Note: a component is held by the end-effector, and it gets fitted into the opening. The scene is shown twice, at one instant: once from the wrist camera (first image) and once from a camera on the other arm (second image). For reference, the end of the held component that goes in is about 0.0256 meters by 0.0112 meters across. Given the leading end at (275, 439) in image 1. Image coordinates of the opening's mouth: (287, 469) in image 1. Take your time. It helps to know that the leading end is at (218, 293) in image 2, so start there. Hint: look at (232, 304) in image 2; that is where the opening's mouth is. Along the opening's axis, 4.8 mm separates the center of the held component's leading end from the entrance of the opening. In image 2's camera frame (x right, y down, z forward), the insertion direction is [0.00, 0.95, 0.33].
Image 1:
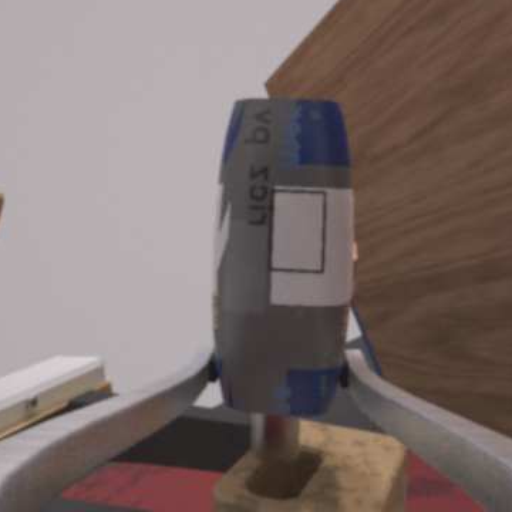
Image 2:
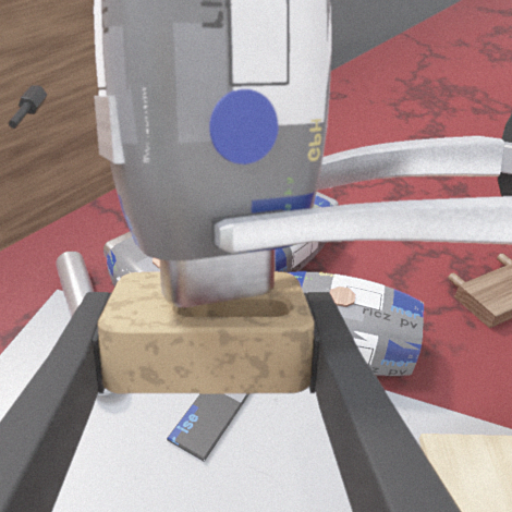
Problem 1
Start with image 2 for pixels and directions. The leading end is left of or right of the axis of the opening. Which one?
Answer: Left
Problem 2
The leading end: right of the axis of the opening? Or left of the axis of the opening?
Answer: Left
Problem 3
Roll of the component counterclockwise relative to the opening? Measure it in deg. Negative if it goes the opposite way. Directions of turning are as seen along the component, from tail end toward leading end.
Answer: 21
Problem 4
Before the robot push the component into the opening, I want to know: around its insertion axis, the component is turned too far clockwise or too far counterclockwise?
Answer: Too far counterclockwise
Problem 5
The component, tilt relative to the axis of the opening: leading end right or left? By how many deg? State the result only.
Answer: Right, 1°
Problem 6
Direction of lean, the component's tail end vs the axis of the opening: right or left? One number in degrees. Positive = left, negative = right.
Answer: 1
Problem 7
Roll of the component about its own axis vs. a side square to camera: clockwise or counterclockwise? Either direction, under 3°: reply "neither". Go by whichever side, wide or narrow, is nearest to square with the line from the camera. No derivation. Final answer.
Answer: Counterclockwise
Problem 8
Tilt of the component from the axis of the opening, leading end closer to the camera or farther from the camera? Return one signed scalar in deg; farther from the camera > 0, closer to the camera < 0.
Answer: -2
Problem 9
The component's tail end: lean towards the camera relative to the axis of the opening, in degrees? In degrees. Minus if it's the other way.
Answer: -2
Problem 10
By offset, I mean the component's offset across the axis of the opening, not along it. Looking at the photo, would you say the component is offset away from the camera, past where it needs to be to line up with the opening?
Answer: No
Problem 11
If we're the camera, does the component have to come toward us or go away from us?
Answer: away from us
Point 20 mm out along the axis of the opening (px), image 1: (287, 384)
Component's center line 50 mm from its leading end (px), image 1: (282, 236)
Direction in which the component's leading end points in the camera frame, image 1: [-0.04, 1.00, -0.03]
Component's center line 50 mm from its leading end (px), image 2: (212, 57)
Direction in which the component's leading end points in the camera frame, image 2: [0.02, 0.96, 0.29]
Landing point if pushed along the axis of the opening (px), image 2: (218, 312)
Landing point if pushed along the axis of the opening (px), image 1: (275, 459)
